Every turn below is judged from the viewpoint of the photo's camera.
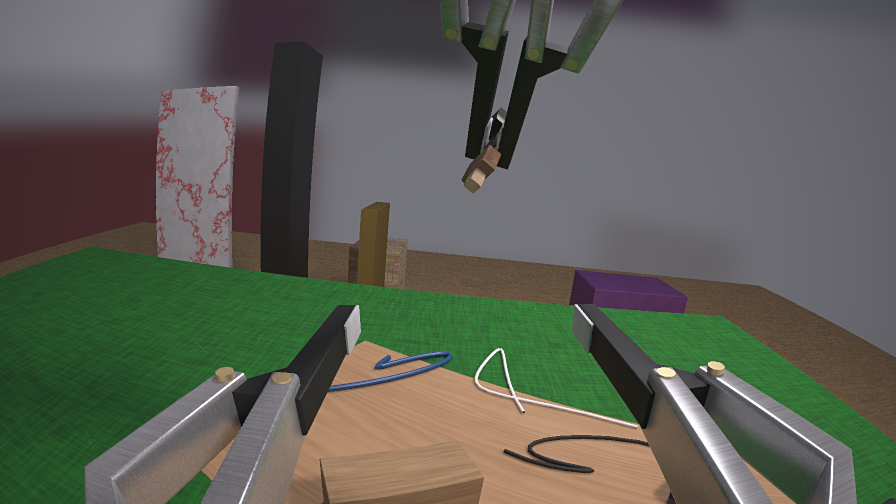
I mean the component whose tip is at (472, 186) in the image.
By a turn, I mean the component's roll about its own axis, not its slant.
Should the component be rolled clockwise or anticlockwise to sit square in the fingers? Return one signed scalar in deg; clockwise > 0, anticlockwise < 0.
-28
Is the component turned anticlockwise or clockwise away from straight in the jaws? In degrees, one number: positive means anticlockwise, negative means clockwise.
-28
